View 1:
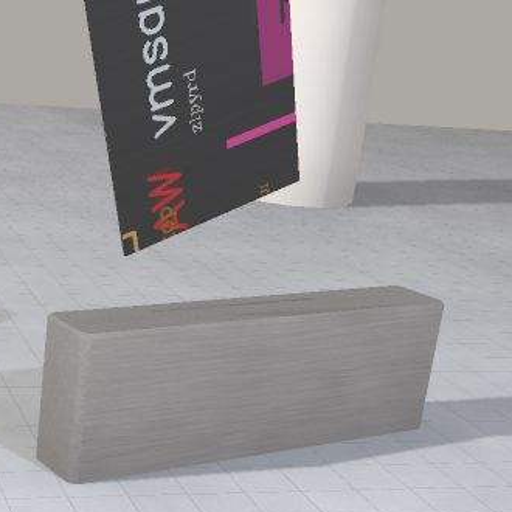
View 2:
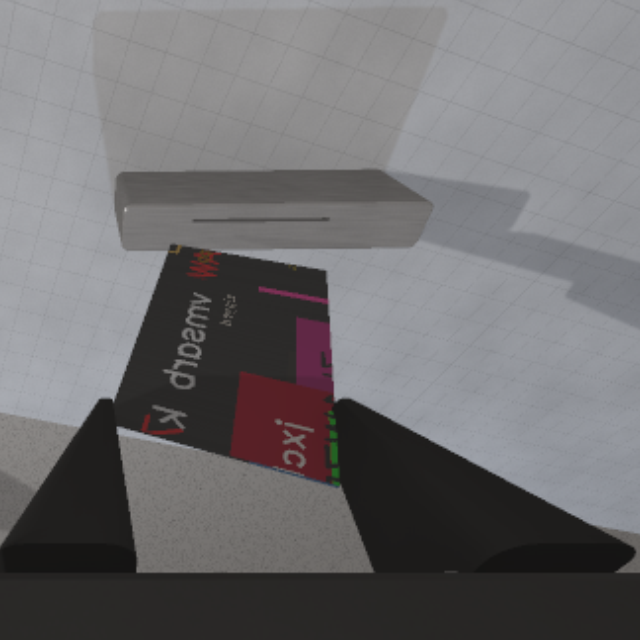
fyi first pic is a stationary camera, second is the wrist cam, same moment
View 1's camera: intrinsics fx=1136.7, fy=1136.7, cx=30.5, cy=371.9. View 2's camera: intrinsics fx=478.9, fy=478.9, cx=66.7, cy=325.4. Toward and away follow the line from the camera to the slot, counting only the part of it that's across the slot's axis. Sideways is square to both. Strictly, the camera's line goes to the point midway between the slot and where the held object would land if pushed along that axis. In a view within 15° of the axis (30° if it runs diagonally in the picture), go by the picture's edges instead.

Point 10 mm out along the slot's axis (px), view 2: (269, 231)
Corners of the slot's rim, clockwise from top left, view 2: (195, 219), (328, 217), (326, 221), (194, 222)
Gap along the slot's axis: 24.8 mm
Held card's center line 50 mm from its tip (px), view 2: (231, 350)

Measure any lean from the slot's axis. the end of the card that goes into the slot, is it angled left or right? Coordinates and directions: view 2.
right

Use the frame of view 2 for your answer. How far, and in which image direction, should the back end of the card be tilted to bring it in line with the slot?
19.0° to the right
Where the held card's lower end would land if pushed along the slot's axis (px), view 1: (202, 311)
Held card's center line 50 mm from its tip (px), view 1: (194, 23)
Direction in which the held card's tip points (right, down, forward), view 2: [0.34, -0.64, 0.69]
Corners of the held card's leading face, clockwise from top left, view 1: (128, 253), (293, 182), (295, 183), (130, 255)
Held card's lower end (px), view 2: (245, 257)
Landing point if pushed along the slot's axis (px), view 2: (227, 227)
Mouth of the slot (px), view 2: (261, 220)
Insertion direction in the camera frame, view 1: [-0.07, 0.94, 0.33]
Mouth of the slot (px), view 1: (234, 304)
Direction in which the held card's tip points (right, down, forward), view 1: [0.18, 0.82, 0.55]
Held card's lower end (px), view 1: (214, 217)

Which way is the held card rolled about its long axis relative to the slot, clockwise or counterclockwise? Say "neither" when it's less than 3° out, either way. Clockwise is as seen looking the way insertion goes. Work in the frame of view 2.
neither

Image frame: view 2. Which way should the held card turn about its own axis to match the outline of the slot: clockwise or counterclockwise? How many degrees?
Counterclockwise, 0.6°
